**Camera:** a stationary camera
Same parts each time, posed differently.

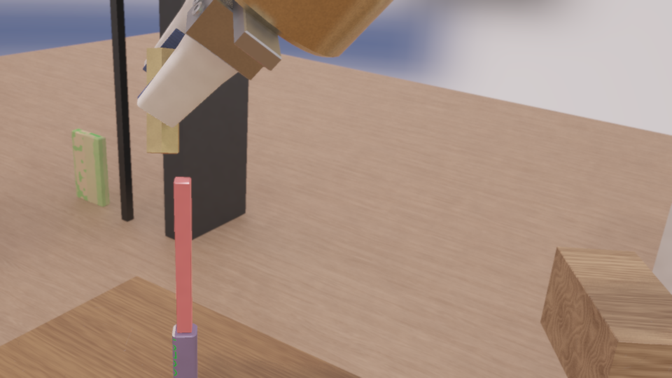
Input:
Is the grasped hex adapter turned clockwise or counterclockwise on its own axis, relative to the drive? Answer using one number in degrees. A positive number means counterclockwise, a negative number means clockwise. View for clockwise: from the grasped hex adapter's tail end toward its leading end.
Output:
1.5

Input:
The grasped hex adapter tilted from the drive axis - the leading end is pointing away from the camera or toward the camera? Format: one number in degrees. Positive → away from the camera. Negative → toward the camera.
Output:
-18.5
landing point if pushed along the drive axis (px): (163, 172)

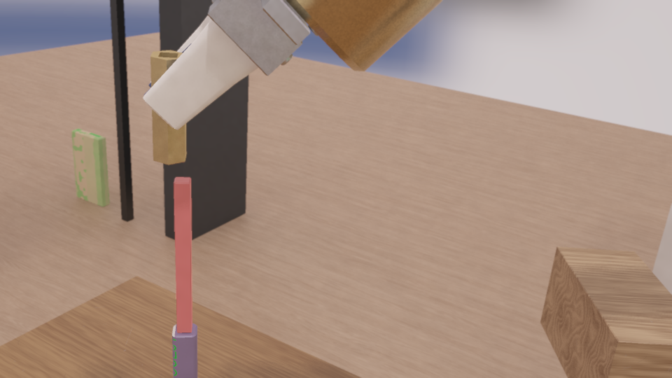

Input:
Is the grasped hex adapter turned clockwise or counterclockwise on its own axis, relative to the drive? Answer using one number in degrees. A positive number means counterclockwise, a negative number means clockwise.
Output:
0.0

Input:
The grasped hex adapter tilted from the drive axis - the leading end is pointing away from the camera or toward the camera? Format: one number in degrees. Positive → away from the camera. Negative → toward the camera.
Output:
2.9
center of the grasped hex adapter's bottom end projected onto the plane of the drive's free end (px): (170, 179)

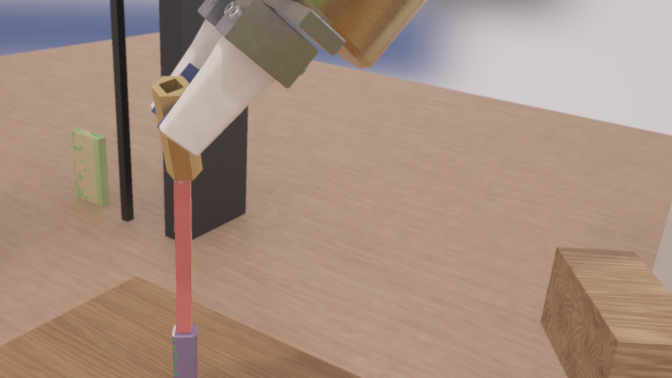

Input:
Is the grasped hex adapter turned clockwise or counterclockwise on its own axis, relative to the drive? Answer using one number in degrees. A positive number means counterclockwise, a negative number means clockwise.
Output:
30.2

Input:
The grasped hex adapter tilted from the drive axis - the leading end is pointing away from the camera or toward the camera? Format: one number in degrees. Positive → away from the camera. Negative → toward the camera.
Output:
21.0
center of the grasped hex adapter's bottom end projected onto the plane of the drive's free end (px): (185, 180)

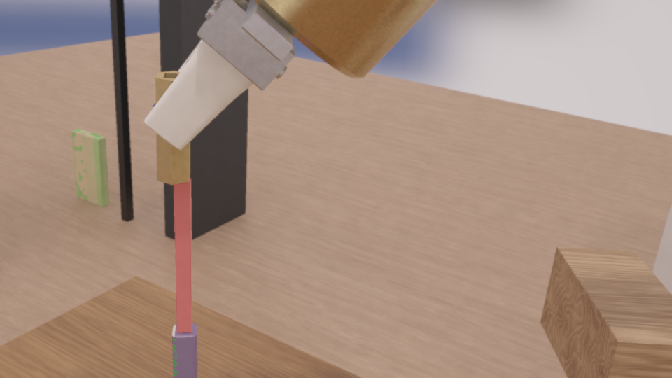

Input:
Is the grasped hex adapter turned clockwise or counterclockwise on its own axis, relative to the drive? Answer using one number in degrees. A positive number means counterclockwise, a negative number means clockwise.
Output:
0.0

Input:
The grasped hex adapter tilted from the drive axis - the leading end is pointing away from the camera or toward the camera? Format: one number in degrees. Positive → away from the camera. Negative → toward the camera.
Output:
1.7
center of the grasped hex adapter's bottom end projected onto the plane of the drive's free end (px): (173, 182)

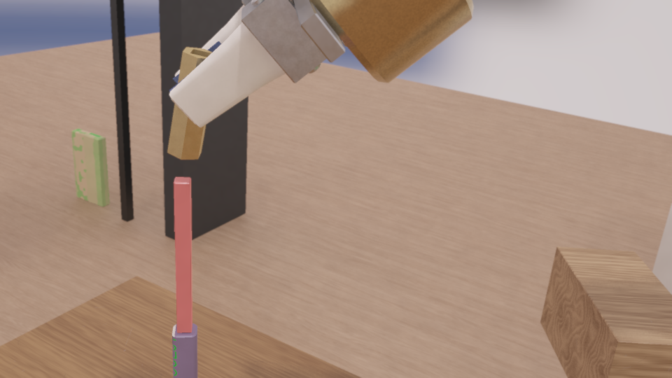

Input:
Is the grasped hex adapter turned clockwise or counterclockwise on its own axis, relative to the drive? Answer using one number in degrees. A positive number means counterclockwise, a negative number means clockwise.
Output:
-6.6

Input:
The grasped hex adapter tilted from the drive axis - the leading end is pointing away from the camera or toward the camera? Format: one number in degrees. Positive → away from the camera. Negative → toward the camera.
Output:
4.2
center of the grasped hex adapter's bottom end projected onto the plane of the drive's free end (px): (184, 177)

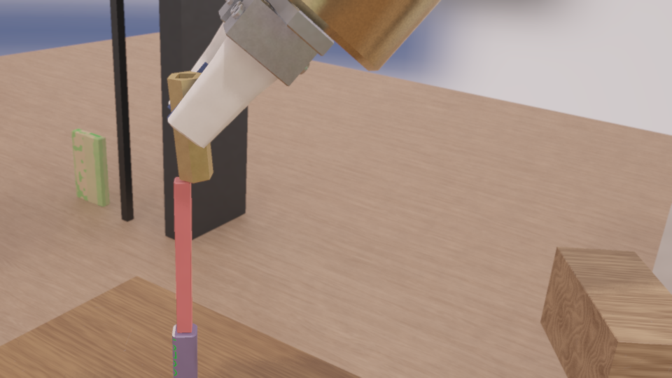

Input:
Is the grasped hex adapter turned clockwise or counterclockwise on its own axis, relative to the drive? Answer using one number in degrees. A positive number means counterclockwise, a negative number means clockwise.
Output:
-8.8

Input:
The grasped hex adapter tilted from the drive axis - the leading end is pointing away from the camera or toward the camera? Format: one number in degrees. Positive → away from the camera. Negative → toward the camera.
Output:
0.6
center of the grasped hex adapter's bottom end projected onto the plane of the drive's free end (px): (196, 179)

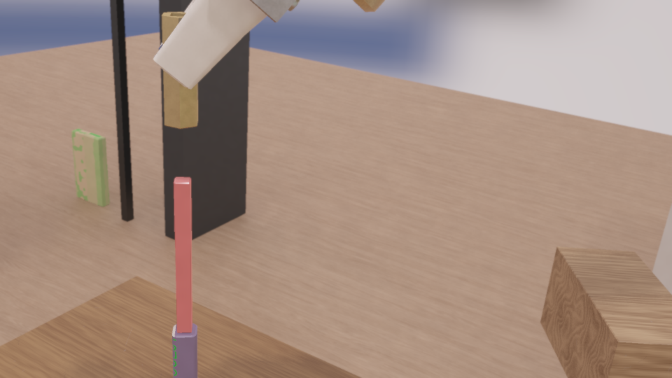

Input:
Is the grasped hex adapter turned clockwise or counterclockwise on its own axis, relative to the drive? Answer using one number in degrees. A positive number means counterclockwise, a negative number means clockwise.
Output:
0.0

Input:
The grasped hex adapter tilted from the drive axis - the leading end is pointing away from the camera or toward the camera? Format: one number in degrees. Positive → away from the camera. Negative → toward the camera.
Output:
0.0
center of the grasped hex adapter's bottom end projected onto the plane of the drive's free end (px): (182, 179)

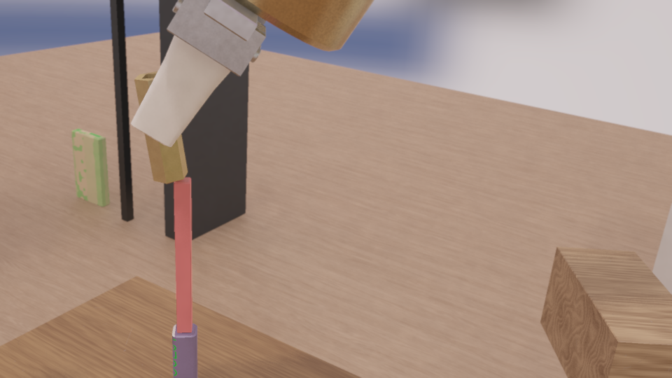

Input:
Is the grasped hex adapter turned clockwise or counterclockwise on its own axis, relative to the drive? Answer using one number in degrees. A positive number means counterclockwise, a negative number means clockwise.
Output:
-8.4
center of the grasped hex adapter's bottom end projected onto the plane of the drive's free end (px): (170, 179)
